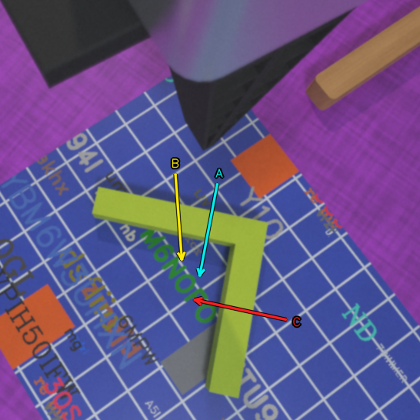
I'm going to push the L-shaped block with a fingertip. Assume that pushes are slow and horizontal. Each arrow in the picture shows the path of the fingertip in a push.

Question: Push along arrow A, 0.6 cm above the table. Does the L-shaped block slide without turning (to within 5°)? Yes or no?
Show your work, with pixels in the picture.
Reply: The push goes from (217, 183) to (199, 275).
In the picture, it goes mostly down.
The center of mass is at (203, 263).
The push's line passes through the center of mass.
Pushing down, through the center of mass, slides it with almost no turn.
Answer: Yes
